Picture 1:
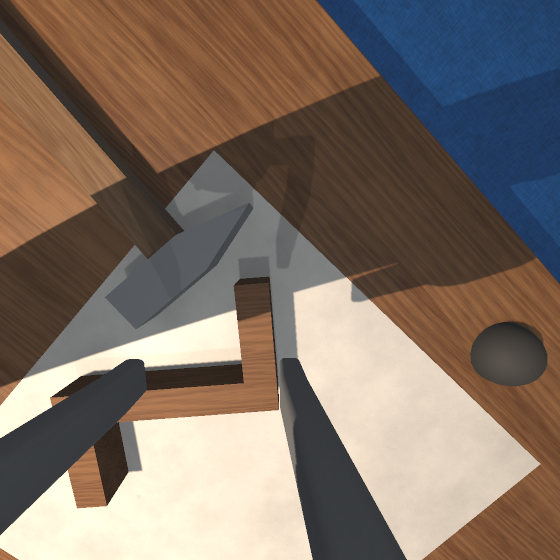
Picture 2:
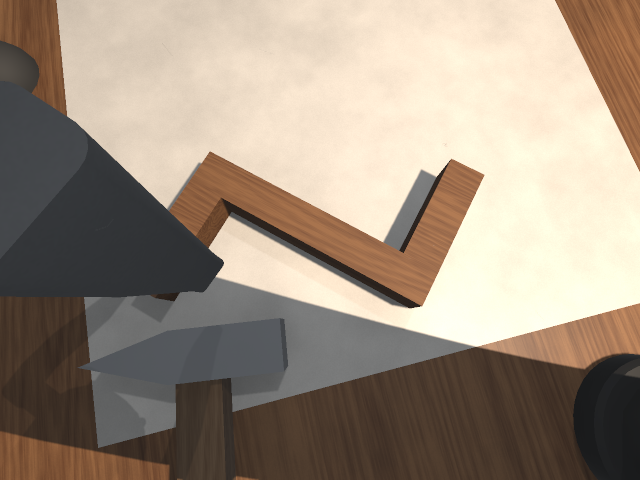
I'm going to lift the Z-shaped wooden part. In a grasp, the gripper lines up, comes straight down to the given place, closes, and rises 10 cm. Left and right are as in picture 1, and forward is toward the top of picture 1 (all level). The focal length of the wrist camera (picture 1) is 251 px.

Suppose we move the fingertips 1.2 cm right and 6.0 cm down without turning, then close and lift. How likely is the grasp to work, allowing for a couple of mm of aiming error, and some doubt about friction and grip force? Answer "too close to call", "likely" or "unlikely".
too close to call
